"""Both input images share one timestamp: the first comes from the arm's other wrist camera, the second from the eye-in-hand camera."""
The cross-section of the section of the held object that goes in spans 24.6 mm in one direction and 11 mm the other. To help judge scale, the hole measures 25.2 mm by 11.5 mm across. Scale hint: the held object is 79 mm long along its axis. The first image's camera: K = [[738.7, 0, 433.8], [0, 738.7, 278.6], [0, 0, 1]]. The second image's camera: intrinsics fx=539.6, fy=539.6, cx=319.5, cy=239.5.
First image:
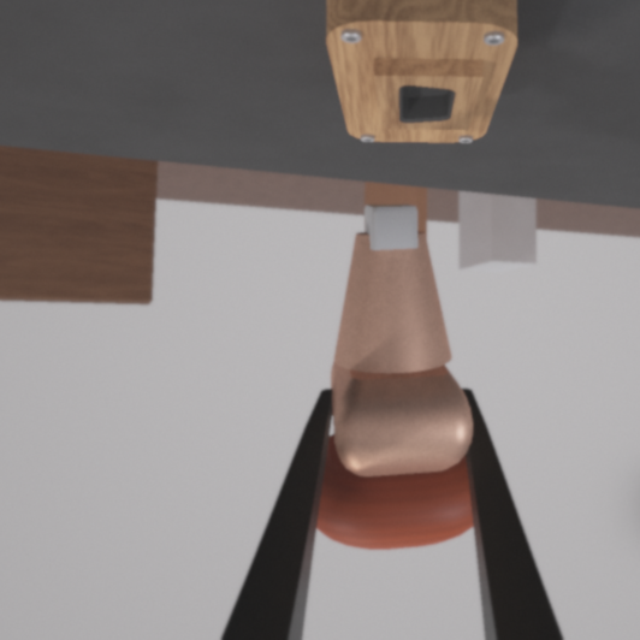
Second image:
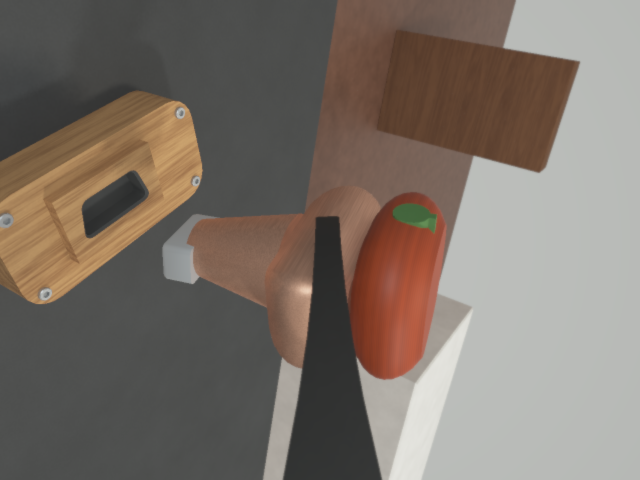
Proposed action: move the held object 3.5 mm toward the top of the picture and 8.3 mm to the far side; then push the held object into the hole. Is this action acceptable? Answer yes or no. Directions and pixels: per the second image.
No. That move goes the wrong way. Tilt the held object's tail end 11° toward the bottom of the picture and 8° to the near side, pivoting on its leading end. Turn it 6° counterclockwise, as seen from its tail end. Shift the held object 3.5 mm toward the top of the picture and 8.3 mm to the near side. Then slide it straight in.

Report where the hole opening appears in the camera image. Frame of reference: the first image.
(426, 105)

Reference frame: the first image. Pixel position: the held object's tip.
(390, 205)

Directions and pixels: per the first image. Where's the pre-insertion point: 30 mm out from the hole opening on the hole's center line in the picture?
(426, 227)

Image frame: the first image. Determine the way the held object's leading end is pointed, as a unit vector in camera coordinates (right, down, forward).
[-0.01, -0.99, -0.13]

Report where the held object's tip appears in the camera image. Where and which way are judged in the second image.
(181, 242)

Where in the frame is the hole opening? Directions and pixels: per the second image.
(114, 201)

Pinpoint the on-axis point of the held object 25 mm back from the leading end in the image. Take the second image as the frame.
(254, 256)

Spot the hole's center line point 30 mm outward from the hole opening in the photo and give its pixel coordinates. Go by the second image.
(184, 231)

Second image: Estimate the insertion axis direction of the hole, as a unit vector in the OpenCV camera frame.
[-0.85, -0.32, 0.42]

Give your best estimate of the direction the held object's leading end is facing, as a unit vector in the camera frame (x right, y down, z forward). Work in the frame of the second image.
[-0.95, -0.16, 0.27]

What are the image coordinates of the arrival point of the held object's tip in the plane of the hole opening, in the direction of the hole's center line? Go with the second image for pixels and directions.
(127, 219)

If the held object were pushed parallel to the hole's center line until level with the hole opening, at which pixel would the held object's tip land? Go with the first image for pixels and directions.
(390, 108)

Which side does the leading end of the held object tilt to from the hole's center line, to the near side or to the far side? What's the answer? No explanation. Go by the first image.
near side

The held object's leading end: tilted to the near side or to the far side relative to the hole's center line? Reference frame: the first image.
near side
